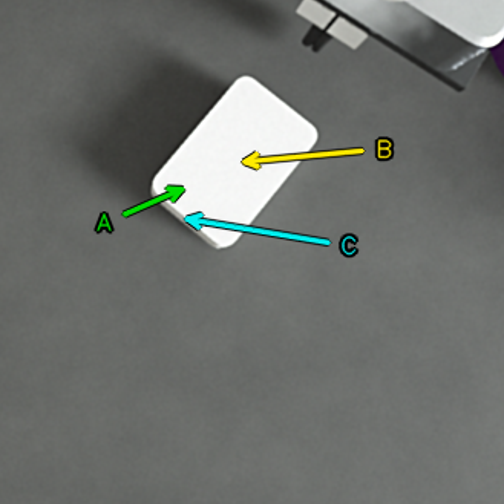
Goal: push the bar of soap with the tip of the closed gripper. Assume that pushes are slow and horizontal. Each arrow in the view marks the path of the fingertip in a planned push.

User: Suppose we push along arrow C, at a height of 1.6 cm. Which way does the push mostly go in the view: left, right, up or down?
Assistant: left

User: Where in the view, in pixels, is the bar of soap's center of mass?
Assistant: (231, 163)

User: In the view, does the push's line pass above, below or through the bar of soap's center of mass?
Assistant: Below it

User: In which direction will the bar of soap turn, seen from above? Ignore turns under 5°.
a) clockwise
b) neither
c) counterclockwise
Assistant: a
